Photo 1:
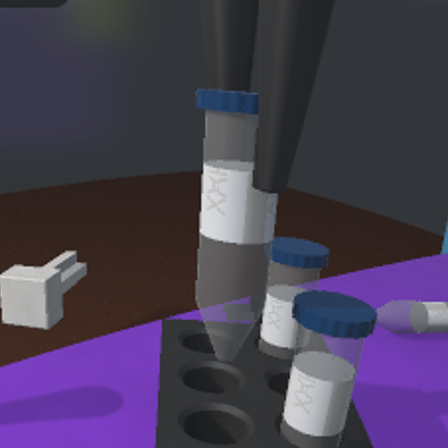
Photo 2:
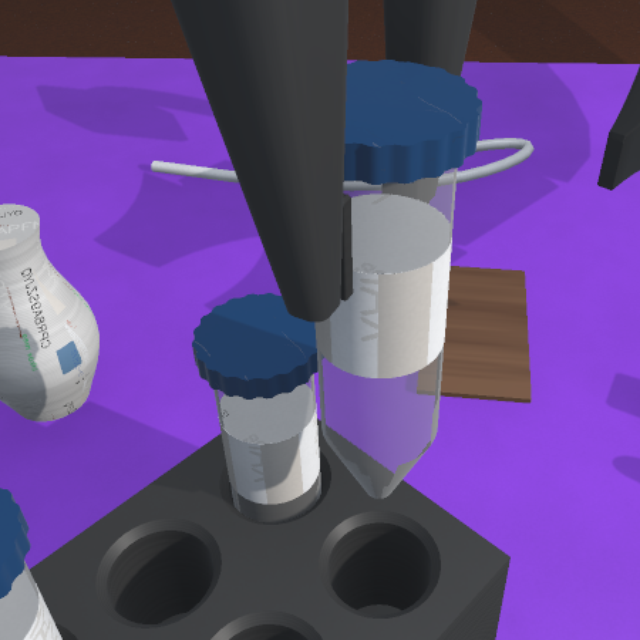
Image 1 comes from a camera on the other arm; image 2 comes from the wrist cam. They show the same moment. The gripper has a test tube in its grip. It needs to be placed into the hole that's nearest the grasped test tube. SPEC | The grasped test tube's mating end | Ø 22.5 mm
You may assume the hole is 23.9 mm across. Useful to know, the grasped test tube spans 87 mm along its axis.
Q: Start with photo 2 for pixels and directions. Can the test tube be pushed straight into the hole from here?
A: Yes. It's lined up and straight, so slide it straight in.
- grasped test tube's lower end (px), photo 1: [224, 357]
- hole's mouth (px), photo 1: [216, 422]
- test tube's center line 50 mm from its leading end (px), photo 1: [238, 211]
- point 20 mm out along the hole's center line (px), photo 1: [221, 373]
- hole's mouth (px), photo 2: [379, 561]
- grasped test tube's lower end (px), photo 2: [379, 487]
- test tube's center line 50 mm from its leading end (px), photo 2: [380, 301]
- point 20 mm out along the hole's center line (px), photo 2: [380, 507]
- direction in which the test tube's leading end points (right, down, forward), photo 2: [0.00, 0.78, 0.63]
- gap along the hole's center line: 0.0261 m
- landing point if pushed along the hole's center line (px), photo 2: [378, 559]
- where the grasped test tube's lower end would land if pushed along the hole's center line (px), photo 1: [217, 422]
